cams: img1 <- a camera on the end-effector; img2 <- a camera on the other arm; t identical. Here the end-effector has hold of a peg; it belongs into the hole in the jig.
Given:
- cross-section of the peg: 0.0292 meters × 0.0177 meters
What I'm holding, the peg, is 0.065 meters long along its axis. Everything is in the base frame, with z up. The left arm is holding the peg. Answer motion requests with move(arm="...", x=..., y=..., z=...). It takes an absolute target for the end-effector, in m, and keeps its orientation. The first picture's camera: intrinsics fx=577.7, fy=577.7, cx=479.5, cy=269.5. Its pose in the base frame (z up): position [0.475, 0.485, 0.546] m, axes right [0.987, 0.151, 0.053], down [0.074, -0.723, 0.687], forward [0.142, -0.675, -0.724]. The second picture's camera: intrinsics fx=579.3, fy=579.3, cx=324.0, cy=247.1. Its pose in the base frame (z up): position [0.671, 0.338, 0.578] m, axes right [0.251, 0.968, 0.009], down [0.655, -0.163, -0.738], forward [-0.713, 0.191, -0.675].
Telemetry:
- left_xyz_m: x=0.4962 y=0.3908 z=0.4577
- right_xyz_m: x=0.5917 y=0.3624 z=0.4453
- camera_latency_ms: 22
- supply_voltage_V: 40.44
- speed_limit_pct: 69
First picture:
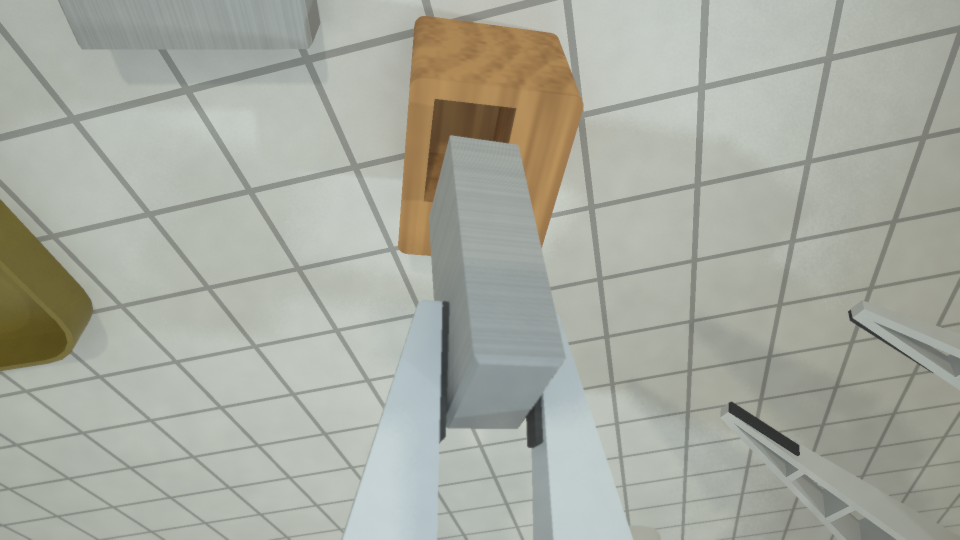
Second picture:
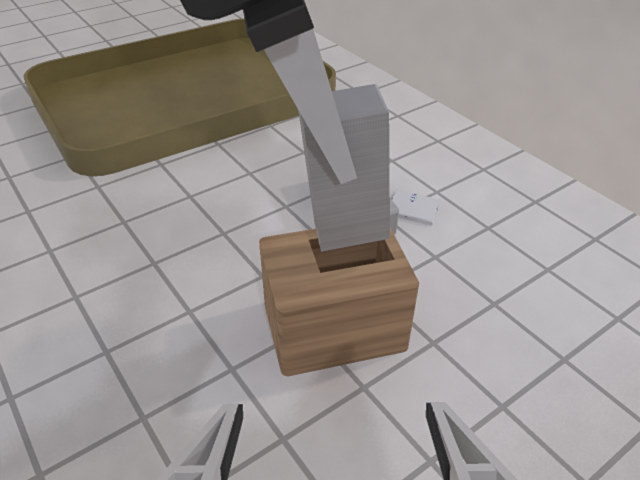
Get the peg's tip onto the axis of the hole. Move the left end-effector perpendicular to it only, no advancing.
move(arm="left", x=0.4956, y=0.3911, z=0.4577)
